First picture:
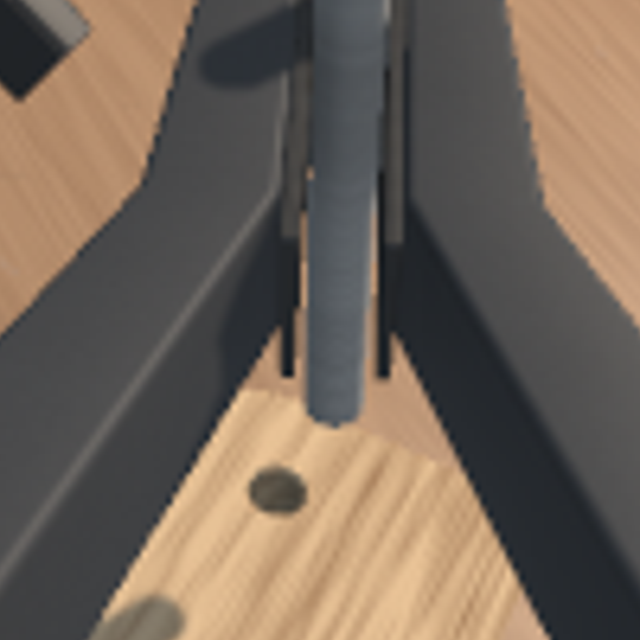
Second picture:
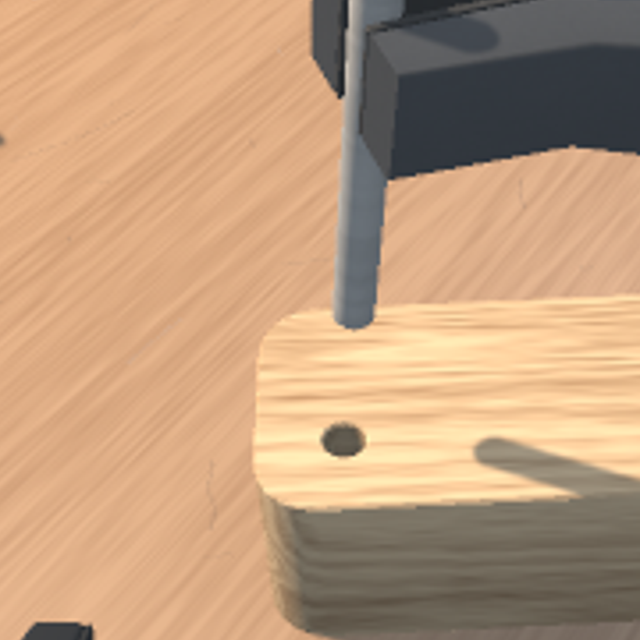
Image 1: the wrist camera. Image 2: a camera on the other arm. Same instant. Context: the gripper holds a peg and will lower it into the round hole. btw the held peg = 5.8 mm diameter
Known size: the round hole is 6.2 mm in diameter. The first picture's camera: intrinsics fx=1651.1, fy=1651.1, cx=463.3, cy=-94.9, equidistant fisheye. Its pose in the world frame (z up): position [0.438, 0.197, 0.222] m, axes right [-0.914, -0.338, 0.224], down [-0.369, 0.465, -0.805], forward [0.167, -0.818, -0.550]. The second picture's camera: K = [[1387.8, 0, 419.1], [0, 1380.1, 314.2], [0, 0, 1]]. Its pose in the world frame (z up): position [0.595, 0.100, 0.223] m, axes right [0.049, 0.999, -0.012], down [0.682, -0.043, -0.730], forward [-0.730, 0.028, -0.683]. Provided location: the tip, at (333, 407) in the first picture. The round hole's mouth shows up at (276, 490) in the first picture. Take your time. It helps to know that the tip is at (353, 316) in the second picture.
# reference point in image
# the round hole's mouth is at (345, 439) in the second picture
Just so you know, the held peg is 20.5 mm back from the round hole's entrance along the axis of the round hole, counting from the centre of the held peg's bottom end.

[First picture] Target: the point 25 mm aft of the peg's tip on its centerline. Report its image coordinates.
(340, 239)

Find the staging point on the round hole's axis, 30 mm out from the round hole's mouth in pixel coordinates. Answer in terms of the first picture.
(322, 314)

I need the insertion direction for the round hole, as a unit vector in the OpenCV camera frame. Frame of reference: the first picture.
[-0.22, 0.80, 0.55]

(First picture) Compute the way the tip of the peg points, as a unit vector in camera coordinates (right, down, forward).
[-0.08, 0.80, 0.60]

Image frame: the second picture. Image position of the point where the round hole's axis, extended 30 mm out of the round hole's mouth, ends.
(333, 283)

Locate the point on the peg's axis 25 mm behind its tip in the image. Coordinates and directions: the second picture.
(363, 184)

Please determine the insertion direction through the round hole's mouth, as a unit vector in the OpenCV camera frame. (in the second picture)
[0.01, 0.73, 0.68]

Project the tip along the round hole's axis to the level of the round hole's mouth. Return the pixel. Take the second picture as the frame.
(359, 418)

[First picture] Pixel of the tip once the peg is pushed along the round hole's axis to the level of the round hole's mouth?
(301, 520)

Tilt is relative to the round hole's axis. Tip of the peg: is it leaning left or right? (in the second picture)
Left.

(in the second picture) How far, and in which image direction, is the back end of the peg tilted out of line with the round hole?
5° to the right

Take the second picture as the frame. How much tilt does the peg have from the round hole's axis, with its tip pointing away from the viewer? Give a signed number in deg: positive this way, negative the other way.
7

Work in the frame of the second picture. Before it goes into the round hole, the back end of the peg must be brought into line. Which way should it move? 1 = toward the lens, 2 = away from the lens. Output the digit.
2

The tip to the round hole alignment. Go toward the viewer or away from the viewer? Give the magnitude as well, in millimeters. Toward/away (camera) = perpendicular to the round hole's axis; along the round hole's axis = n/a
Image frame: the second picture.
3.8 mm toward

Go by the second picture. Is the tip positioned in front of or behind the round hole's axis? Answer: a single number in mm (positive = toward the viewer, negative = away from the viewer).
-3.8

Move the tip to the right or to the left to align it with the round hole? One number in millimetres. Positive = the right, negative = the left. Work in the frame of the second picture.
-2.3

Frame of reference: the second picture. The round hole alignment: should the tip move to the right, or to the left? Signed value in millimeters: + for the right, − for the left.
-2.3
